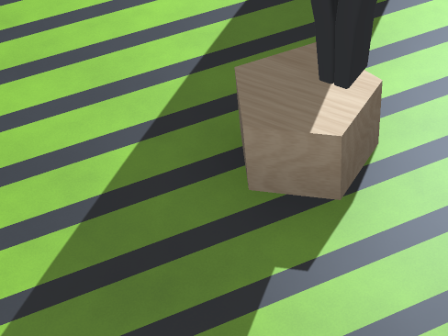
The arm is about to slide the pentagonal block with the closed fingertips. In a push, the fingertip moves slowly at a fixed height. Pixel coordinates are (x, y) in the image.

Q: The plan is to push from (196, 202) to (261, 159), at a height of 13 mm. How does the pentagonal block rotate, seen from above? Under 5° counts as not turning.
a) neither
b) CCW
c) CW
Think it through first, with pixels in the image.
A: In the image, it goes mostly right.
The center of mass is at (304, 121). Projected to the push's height, it's at (304, 132).
The push's line passes through the center of mass.
Pushing right, through the center of mass, slides it with almost no turn.
Answer: a
